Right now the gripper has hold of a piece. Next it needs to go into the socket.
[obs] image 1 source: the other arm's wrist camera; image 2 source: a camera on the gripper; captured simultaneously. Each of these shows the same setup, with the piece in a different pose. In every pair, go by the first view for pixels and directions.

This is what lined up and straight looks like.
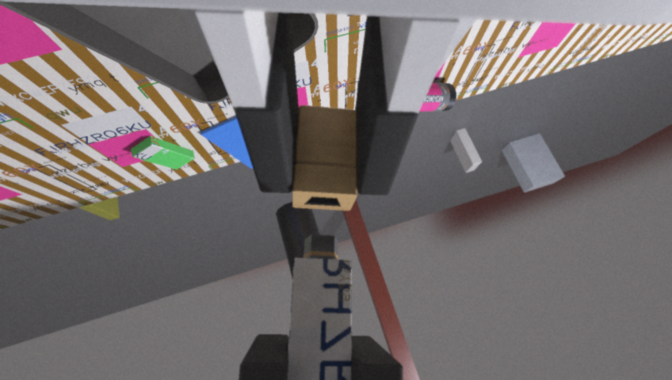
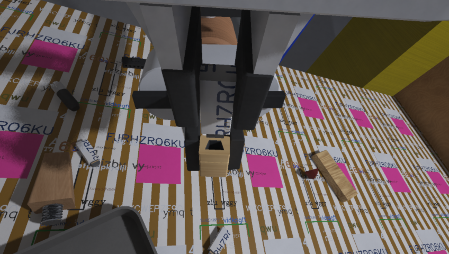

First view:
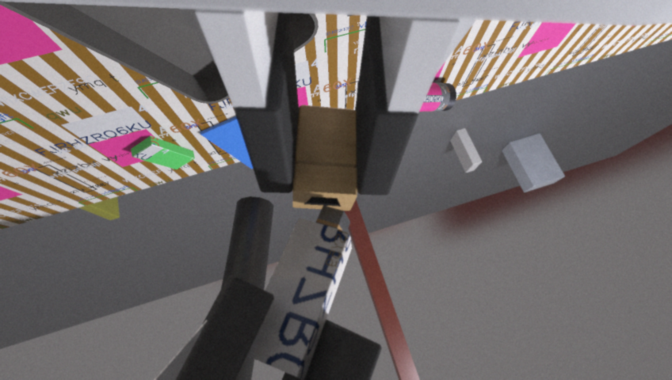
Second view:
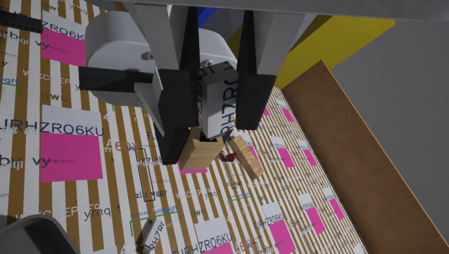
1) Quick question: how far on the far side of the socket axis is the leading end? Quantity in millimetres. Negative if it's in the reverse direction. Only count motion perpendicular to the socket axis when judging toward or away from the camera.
0.4
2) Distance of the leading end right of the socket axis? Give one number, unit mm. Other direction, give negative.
2.7
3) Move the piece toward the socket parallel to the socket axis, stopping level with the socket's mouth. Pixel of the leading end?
(334, 202)

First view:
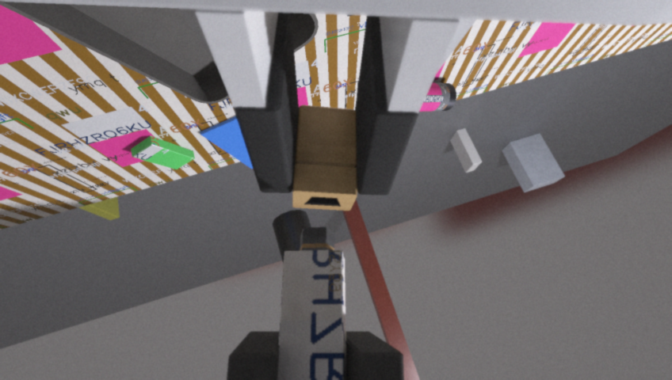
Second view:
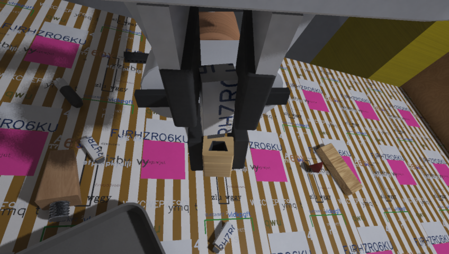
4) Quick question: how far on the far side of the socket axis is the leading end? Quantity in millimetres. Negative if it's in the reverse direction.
-1.6
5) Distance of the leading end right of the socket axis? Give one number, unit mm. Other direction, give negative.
-1.5
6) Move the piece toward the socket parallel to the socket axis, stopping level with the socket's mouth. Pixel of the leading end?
(317, 198)

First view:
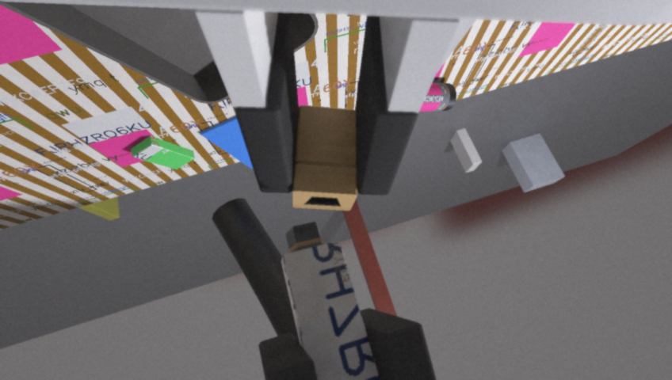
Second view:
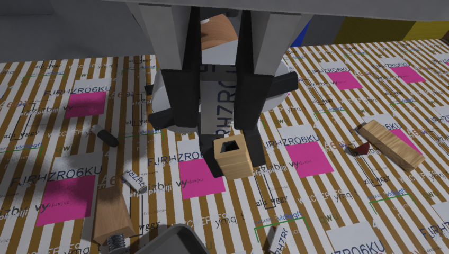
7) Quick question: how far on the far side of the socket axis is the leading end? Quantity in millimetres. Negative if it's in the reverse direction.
-3.1
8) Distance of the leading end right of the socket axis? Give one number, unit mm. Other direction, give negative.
-4.4
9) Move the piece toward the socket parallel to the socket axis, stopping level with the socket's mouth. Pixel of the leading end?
(304, 195)

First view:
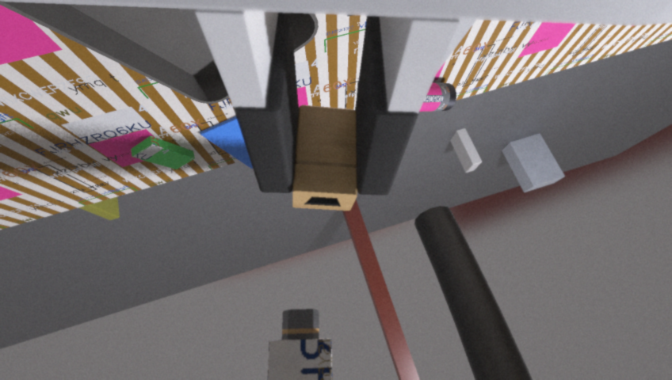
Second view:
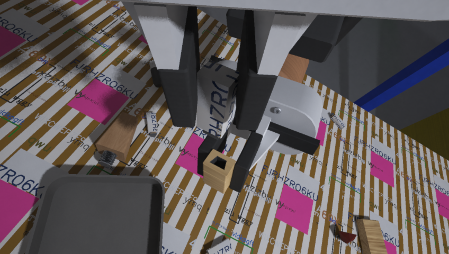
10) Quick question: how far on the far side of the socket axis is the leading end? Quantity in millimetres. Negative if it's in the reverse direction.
1.0
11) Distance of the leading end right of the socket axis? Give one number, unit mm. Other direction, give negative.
-4.0
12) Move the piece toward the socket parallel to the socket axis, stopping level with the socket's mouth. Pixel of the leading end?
(306, 202)
